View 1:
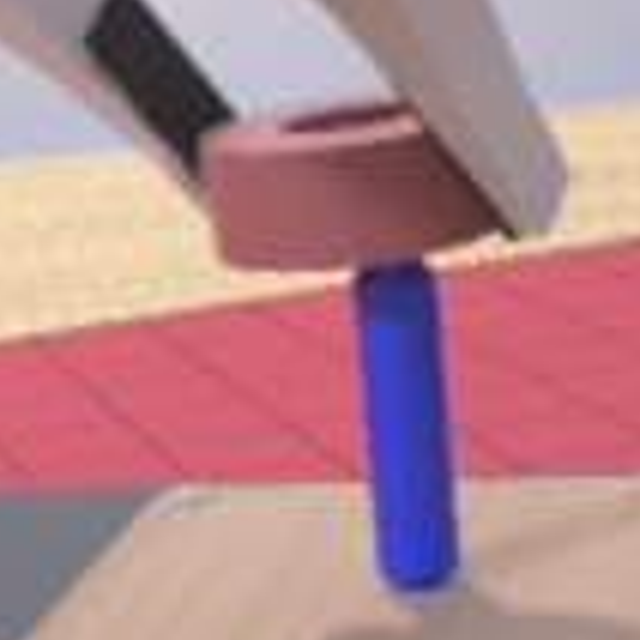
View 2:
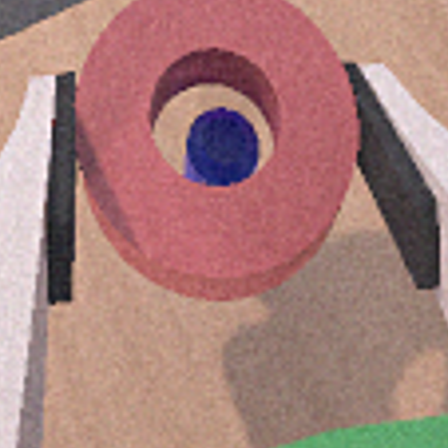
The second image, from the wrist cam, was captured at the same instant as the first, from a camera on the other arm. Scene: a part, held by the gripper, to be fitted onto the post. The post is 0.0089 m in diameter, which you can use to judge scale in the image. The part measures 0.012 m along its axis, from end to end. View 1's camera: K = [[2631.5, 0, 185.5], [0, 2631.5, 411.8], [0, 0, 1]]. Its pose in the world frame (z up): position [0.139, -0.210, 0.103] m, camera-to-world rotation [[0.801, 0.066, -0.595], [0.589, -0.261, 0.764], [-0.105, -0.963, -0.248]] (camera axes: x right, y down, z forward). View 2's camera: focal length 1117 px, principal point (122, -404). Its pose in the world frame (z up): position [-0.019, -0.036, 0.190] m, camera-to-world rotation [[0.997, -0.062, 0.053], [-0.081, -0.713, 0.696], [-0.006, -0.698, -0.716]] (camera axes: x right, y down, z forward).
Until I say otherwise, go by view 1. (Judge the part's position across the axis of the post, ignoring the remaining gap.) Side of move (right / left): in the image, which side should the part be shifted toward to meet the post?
Right
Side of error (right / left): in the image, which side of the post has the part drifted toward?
Left
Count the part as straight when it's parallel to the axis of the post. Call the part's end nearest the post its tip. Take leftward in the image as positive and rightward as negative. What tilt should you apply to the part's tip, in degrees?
3°
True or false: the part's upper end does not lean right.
true
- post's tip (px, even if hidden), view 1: (391, 256)
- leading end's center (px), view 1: (366, 234)
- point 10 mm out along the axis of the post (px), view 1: (383, 159)
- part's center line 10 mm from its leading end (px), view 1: (352, 137)
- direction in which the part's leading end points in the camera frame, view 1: [0.16, 0.95, 0.26]
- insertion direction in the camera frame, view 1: [0.10, 0.96, 0.25]
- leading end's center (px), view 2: (212, 147)
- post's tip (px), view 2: (224, 140)
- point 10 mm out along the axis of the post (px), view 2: (229, 109)
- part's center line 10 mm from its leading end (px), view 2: (214, 120)
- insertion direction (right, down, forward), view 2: [0.01, 0.70, 0.72]
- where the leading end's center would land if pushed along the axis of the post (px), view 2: (211, 155)
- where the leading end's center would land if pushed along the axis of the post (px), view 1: (368, 259)
